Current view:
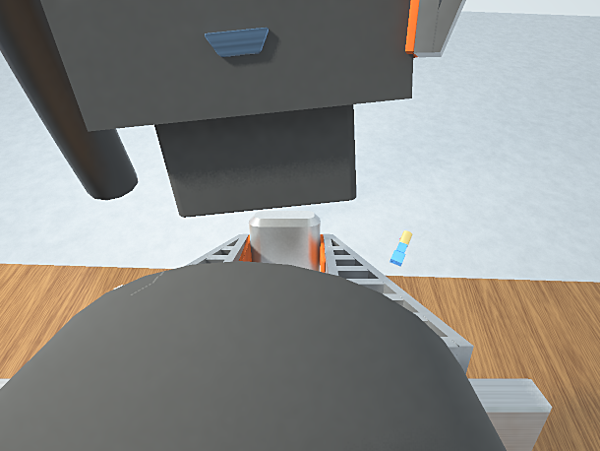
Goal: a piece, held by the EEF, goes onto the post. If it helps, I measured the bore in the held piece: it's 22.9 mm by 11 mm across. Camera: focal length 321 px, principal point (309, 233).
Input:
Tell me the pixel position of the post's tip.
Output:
(284, 214)
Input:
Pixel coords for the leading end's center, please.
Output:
(271, 192)
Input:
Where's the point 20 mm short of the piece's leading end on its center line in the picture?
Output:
(255, 81)
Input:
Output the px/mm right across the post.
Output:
3.2
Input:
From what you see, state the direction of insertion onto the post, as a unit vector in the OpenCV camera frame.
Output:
[0.00, 0.91, 0.41]
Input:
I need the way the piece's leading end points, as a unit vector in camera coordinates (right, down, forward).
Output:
[0.09, 0.91, 0.41]
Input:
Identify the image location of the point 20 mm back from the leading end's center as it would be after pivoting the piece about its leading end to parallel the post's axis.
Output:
(265, 80)
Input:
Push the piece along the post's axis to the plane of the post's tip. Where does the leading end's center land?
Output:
(275, 268)
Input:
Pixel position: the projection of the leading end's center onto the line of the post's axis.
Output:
(282, 159)
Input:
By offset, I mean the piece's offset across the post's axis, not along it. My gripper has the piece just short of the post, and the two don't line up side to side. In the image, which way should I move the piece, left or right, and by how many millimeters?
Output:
Right, 3.0 mm
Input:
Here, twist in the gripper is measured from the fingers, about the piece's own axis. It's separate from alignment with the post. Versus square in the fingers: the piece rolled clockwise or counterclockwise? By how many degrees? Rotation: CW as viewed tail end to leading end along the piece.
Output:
24° counterclockwise
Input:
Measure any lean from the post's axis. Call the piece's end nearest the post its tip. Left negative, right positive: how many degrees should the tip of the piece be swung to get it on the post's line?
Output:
-5°
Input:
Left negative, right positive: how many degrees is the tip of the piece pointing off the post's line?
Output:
5°
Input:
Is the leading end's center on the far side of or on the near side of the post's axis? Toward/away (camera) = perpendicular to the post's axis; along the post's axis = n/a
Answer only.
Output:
near side
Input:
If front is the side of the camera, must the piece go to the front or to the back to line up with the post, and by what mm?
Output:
To the back, 33.2 mm.
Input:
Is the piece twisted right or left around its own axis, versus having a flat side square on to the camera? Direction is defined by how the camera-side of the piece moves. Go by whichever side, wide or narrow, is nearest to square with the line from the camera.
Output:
left
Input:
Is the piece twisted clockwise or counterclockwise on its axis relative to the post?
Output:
counterclockwise
